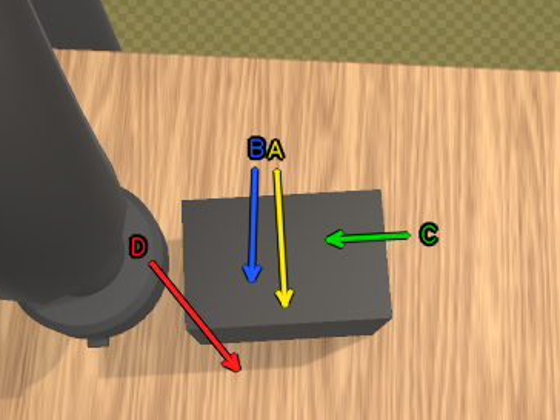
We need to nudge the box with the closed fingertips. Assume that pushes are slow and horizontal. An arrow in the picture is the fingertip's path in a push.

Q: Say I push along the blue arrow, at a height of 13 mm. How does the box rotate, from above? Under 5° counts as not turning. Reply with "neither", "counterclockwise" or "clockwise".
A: counterclockwise
